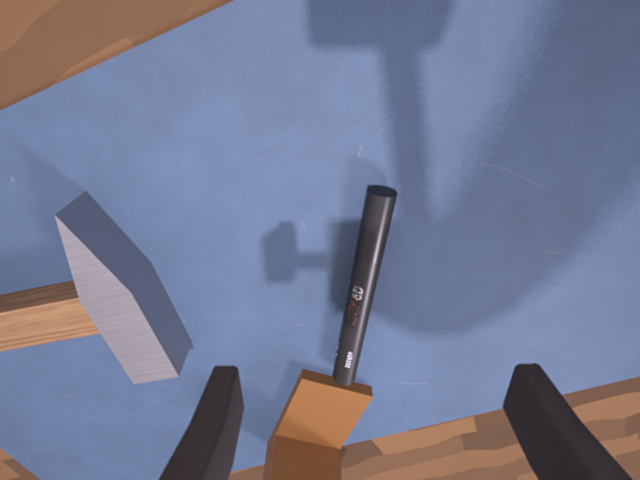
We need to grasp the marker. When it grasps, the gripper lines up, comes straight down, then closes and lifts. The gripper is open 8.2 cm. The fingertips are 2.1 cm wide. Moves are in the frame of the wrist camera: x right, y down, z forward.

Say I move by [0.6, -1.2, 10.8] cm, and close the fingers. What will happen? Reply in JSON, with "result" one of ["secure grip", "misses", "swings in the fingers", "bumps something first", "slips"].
{"result": "misses"}

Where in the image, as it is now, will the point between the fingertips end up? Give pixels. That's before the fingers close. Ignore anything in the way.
[359, 298]

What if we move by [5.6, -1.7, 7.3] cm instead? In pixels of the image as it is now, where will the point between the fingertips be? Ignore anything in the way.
[468, 298]

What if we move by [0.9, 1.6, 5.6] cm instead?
[377, 378]

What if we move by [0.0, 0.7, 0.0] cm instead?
[374, 410]

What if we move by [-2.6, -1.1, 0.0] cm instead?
[289, 351]

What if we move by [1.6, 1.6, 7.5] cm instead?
[386, 364]

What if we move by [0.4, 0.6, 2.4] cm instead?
[375, 380]

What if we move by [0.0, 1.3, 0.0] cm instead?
[374, 429]

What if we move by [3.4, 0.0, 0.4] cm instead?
[479, 383]
